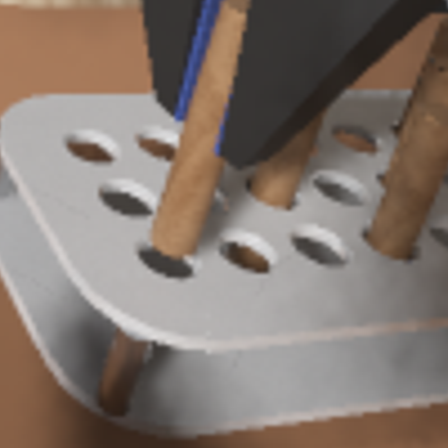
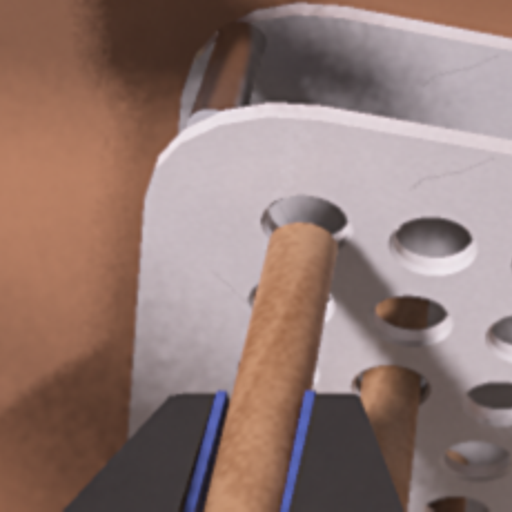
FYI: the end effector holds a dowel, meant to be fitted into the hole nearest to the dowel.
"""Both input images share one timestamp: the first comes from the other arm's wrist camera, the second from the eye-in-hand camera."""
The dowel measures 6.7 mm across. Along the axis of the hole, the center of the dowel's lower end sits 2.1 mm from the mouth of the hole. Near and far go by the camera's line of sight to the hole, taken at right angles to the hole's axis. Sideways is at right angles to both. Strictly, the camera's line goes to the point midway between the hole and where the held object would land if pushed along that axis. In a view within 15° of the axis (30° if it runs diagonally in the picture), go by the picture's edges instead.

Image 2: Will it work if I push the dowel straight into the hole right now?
Yes. It's lined up and straight, so guide it straight in.
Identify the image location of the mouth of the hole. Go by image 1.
(168, 256)
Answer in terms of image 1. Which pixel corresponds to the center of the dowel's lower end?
(172, 244)
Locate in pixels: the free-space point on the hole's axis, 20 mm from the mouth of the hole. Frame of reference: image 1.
(208, 135)
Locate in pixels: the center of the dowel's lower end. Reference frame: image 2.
(303, 242)
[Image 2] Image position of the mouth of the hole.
(306, 226)
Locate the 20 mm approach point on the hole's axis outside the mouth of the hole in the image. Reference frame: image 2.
(268, 405)
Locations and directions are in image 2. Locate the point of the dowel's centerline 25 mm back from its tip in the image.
(253, 481)
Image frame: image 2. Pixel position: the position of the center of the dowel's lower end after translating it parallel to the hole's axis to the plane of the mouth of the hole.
(307, 226)
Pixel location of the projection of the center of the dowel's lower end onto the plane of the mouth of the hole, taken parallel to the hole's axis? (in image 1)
(168, 256)
